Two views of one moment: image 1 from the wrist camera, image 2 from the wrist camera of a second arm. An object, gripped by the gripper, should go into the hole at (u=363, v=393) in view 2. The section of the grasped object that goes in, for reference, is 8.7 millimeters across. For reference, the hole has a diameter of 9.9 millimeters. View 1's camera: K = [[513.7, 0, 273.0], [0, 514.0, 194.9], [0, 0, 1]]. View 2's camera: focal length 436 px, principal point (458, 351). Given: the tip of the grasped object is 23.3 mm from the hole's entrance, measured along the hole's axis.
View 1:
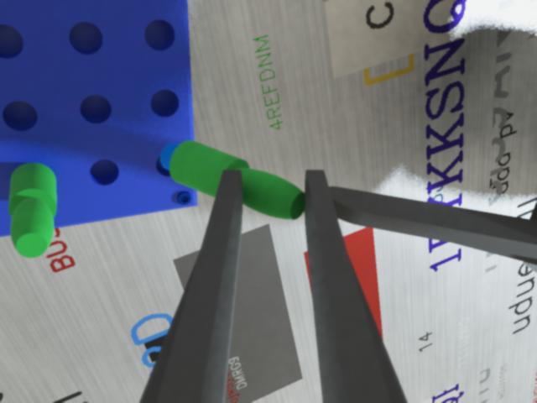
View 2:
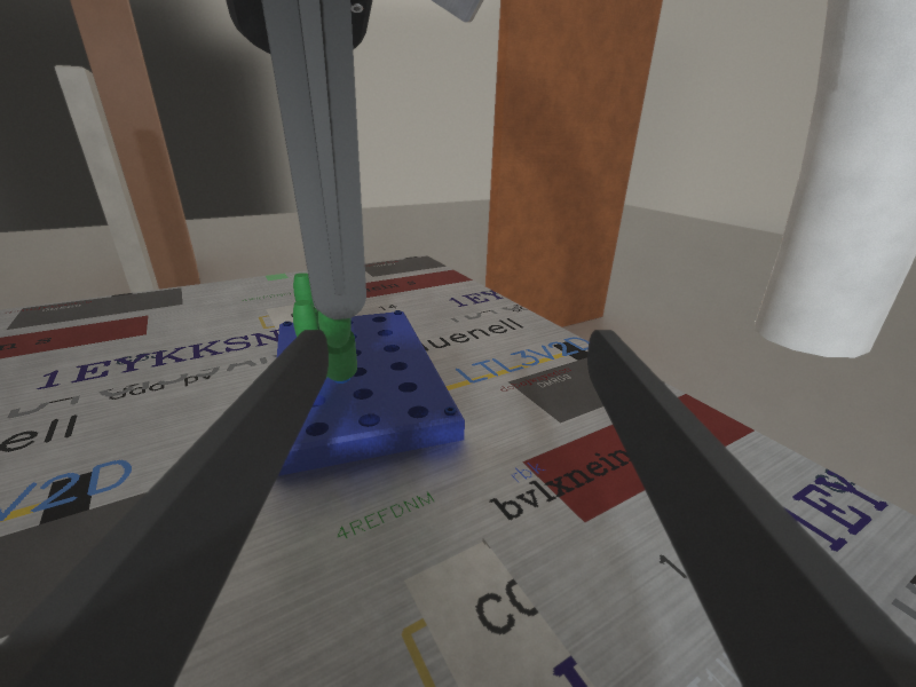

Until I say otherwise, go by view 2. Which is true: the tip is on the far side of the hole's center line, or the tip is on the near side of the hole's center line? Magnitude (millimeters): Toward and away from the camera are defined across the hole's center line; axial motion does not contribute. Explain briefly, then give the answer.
View 2: tip at (341, 375), hole at (363, 393)
View 1: tip at (170, 155), hole at (95, 109)
Let g be the gap along the axis, d the offset away from view 2's camera, and s the offset to the right in view 2
s ≈ -8.7 mm
In view 2 it looks 9.0 mm out along the axis: 0.84 g + 0.54 d + 0.01 s = 9.0
In view 1 it looks 17.4 mm across the axis (right is positive): -0.98 d + 0.2 s = 17.4
Solving: g = 23.4 mm, d = -19.5 mm
Answer: Near side, 19.5 mm
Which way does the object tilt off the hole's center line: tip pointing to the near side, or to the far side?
Far side
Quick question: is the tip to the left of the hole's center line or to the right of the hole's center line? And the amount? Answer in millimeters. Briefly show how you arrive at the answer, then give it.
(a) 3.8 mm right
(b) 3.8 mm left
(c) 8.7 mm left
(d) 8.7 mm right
Tip at (341, 375), hole at (363, 393)
Gap along the axis ≈ 23.3 mm
Pushed straight in, it lands at (346, 419)
Its miss has a component of 18.8 px left
Scale that way ≈ 2.15 px/mm
Offset = 18.8 / 2.15 = 8.7 mm
Answer: c
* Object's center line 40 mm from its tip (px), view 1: (270, 194)
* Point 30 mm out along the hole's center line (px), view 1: (105, 140)
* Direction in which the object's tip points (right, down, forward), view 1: [-0.79, -0.31, 0.53]
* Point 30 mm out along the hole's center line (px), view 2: (358, 340)
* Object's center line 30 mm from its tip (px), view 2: (336, 335)
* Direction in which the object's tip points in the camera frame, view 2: [-0.16, 0.54, 0.83]
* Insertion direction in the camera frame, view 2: [-0.02, 0.89, 0.46]
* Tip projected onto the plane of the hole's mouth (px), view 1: (156, 131)
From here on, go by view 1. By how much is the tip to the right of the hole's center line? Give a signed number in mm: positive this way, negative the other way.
15.4
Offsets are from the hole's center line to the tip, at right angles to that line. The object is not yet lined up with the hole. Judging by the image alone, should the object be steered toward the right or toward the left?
Toward the left
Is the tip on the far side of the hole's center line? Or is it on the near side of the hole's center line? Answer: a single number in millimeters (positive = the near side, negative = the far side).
-15.0
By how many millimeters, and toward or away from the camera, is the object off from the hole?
15.0 mm away from the camera.
